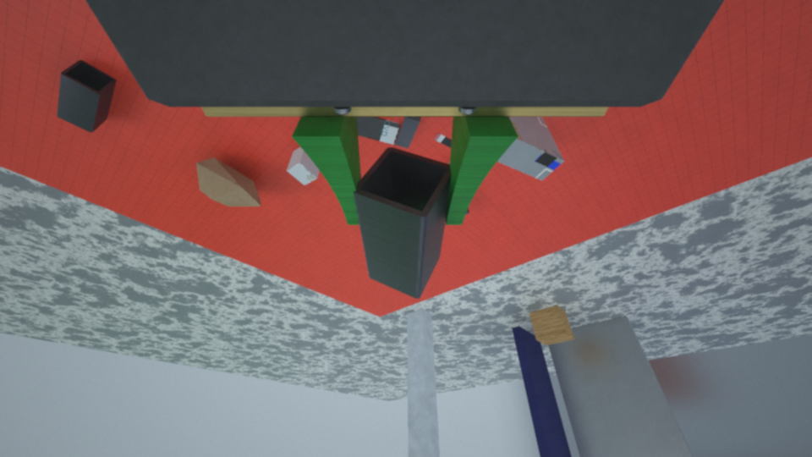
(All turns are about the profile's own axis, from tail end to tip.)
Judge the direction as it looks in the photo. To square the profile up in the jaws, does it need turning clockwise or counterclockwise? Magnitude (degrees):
26 degrees counterclockwise
